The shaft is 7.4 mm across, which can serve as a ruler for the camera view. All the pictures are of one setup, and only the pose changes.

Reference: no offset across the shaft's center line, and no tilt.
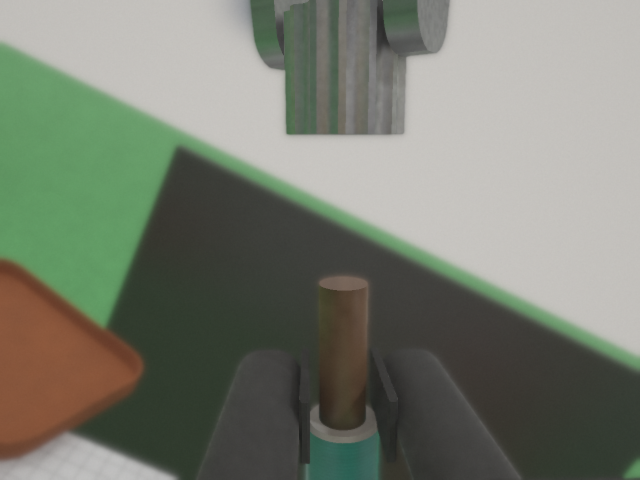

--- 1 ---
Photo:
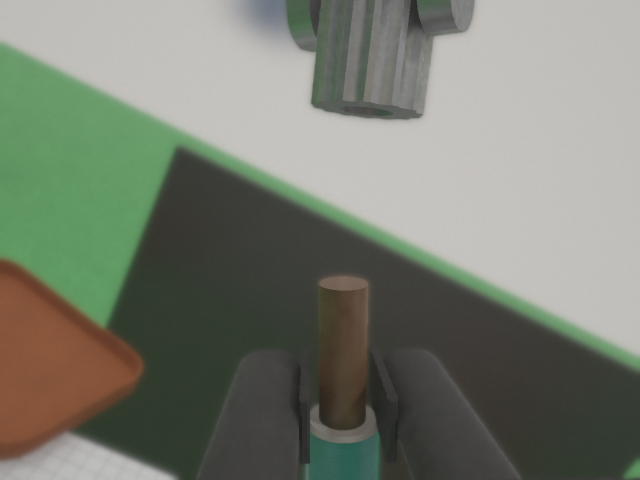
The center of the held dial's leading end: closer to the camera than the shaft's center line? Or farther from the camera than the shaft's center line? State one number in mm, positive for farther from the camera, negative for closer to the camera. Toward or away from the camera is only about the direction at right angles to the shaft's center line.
3.8
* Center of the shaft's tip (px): [343, 282]

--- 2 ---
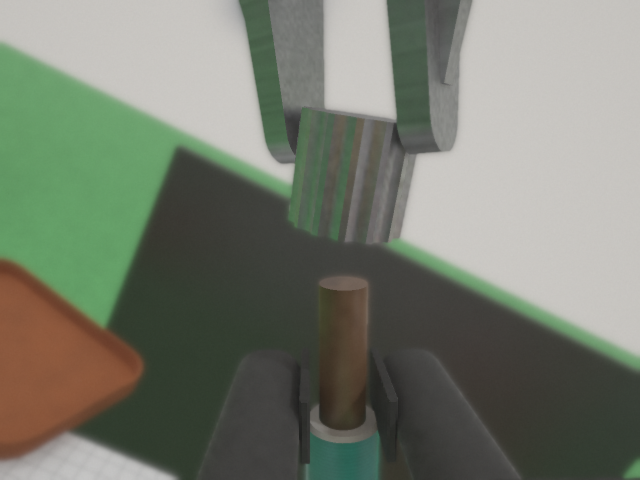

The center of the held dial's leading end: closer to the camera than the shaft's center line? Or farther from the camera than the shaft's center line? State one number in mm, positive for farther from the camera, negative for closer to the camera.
0.1
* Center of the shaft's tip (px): [343, 282]

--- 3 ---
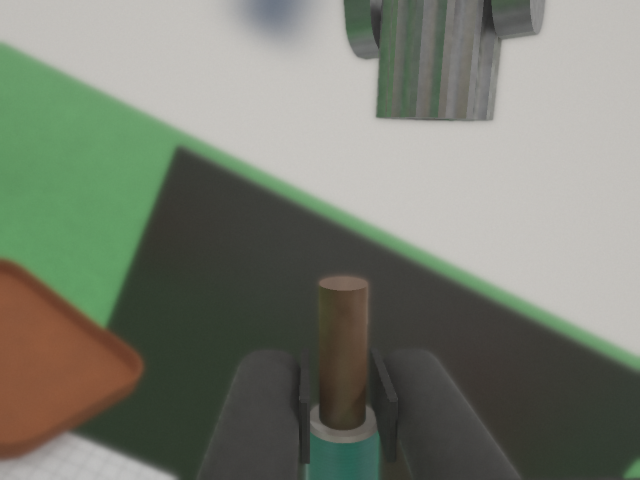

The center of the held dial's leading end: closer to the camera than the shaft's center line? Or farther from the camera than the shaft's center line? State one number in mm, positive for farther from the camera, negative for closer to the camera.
3.9
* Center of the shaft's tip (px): [343, 282]

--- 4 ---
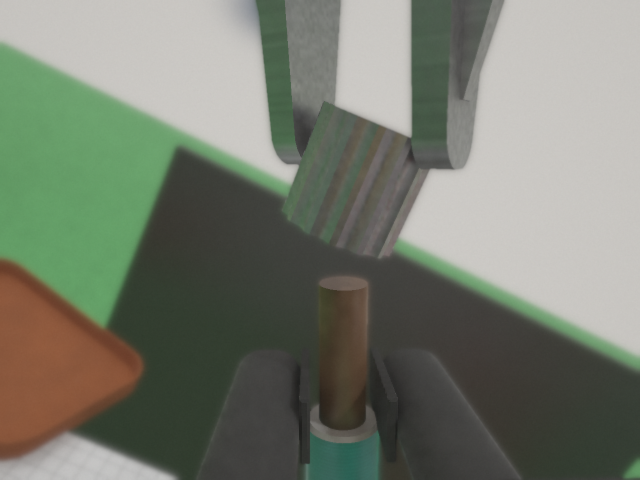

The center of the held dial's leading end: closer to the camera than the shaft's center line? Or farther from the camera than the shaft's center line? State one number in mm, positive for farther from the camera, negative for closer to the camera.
-2.1
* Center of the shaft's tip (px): [343, 282]

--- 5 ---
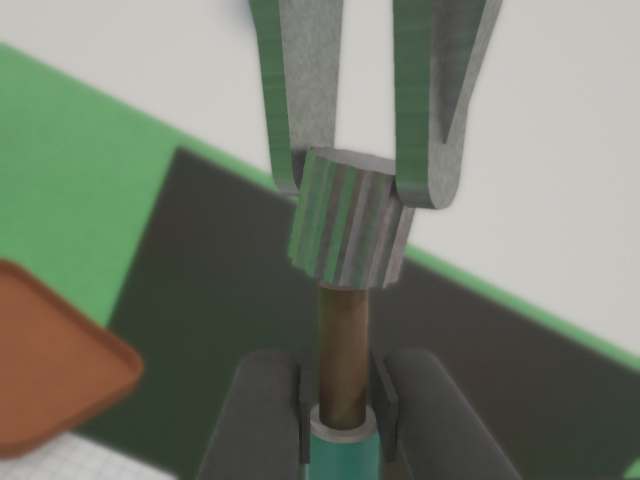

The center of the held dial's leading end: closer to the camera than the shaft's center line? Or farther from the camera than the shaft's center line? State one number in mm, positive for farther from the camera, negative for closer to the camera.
0.1
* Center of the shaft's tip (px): [343, 282]

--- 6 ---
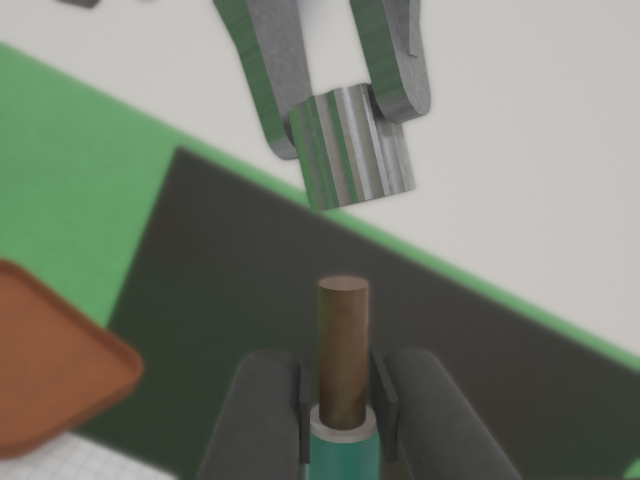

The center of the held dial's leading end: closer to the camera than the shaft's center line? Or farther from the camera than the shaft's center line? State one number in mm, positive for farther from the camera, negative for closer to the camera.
4.7
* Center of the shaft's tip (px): [343, 282]

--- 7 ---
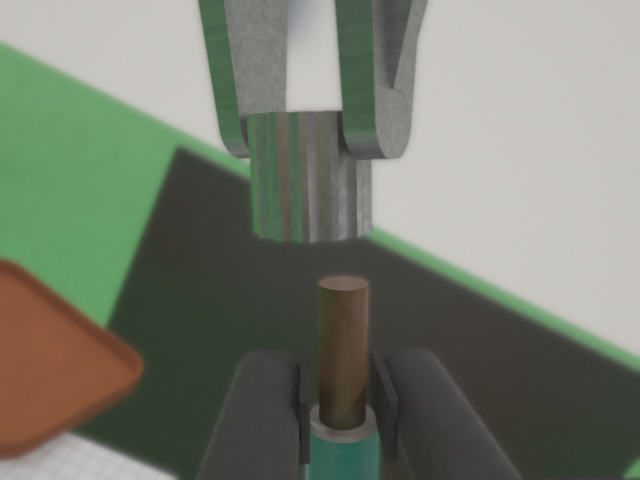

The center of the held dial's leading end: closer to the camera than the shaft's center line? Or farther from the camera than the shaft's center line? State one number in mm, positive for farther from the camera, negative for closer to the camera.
-3.0
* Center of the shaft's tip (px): [343, 282]
